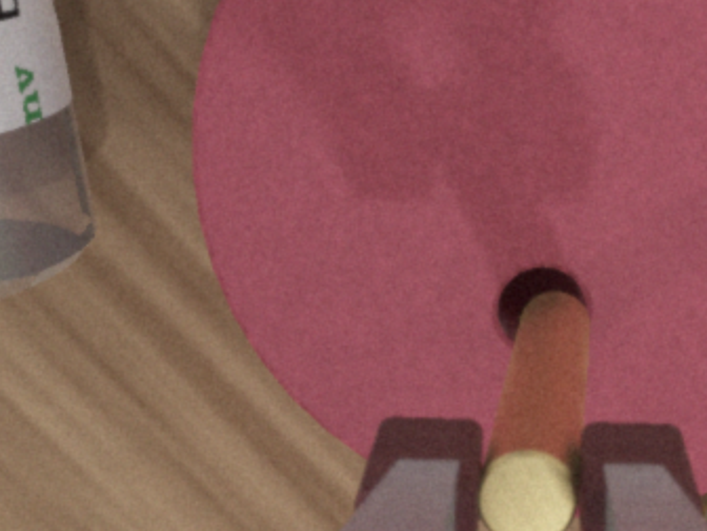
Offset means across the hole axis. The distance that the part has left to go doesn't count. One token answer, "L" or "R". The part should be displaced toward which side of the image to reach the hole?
L
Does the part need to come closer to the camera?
Yes.
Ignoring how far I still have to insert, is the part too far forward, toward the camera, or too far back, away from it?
It's too far back.
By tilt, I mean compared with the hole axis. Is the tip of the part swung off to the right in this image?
Yes.
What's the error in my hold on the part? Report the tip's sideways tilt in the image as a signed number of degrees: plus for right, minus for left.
6°
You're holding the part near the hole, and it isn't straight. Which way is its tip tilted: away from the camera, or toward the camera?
away
